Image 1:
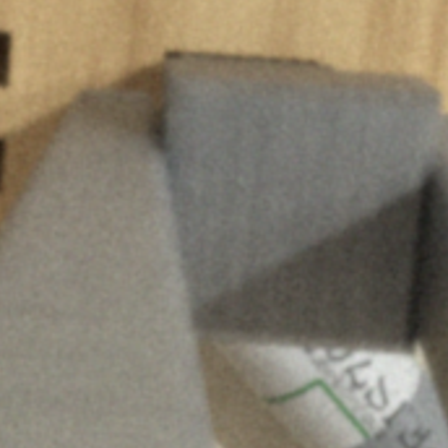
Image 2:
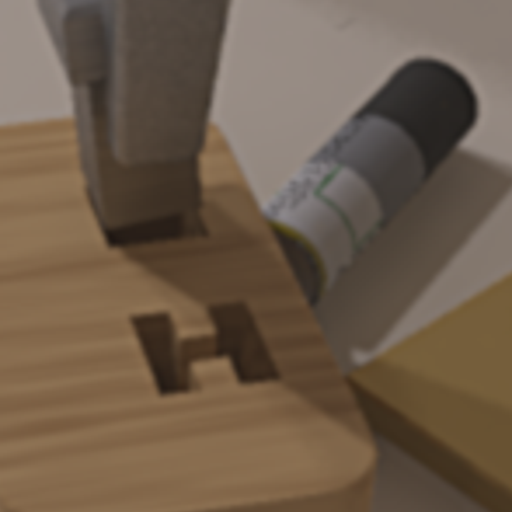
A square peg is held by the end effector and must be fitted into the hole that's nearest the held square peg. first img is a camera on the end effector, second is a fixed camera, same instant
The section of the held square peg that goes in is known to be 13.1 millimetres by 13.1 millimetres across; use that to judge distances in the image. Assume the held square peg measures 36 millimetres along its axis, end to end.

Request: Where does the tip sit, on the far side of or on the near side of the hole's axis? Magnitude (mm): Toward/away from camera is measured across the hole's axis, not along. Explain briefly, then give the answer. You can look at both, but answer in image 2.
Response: Image 2: tip at [141, 188], hole at [145, 210]
Image 1: tip at [249, 134], hole at [234, 129]
Let g be the gap along the axis, d the offset away from image 2's camera, and s the offset to the right in image 2
s ≈ -0.7 mm
In image 2 it looks 2.9 mm out along the axis: 0.79 g + 0.61 d = 2.9
In image 1 it looks 1.1 mm across the axis (right is positive): 0.82 d - 0.58 s = 1.1
Solving: g = 3.0 mm, d = 0.8 mm
Answer: 0.8 mm to the far side
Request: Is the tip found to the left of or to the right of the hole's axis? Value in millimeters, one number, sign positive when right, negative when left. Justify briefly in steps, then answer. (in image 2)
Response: Tip at [141, 188], hole at [145, 210]
Gap along the axis ≈ 3.0 mm
Pushed straight in, it lands at [140, 206]
Its miss has a component of 5.5 px left
Scale that way ≈ 7.68 px/mm
Offset = 5.5 / 7.68 = 0.7 mm
Answer: -0.7
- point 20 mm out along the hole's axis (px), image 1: [252, 199]
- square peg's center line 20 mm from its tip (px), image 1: [272, 176]
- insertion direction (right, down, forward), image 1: [0.06, -0.30, 0.95]
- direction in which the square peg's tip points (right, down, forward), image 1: [0.05, -0.18, 0.98]
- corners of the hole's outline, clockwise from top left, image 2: [83, 186], [181, 174], [209, 235], [108, 248]
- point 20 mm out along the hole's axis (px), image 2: [151, 85]
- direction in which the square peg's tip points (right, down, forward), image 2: [0.15, 0.80, 0.57]
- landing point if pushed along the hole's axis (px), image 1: [246, 125]
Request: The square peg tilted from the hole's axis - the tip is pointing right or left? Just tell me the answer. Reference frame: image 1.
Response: left
